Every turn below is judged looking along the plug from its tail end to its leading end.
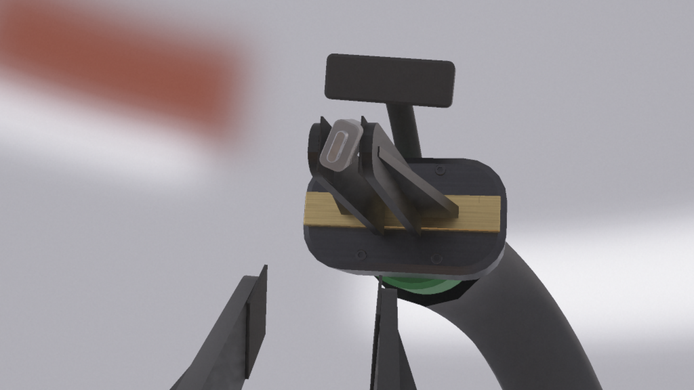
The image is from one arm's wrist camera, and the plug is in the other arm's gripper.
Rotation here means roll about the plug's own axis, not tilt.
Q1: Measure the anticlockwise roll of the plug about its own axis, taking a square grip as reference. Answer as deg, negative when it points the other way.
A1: +23
